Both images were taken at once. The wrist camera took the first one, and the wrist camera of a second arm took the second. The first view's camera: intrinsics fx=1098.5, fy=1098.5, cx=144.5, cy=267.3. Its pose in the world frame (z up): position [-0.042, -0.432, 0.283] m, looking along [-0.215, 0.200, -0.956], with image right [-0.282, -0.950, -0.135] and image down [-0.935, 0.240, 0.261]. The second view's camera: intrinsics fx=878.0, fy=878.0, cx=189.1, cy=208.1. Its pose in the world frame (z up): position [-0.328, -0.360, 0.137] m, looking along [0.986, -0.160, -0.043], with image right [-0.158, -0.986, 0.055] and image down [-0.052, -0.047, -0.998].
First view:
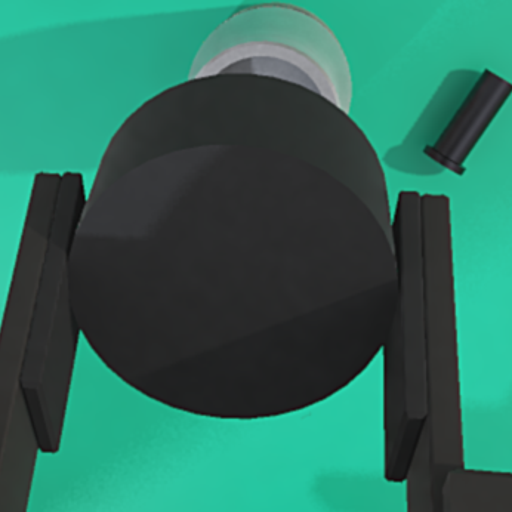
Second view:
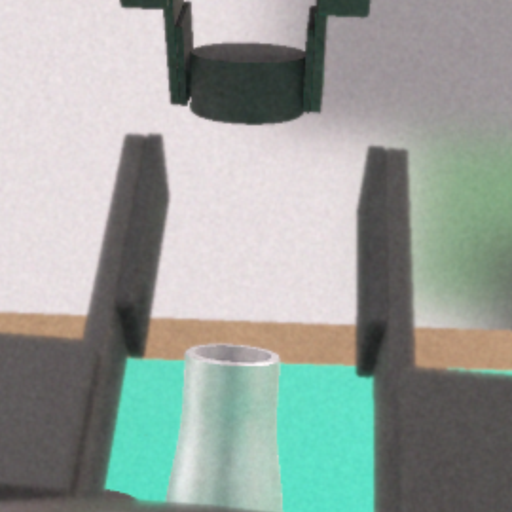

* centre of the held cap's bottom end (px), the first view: (239, 208)
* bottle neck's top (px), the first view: (260, 122)
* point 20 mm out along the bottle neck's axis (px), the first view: (256, 138)
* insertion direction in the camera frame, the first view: [0.14, -0.26, 0.96]
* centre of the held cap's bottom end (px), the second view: (246, 110)
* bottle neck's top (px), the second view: (232, 353)
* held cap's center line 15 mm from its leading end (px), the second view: (248, 61)
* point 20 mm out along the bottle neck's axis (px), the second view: (236, 288)
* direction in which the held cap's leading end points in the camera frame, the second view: [-0.02, 0.94, 0.34]
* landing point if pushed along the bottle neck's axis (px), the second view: (232, 353)
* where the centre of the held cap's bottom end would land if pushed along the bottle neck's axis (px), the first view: (260, 123)
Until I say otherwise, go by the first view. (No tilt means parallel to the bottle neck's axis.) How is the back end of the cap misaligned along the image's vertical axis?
Tilted down
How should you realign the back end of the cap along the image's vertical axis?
Tilt it up
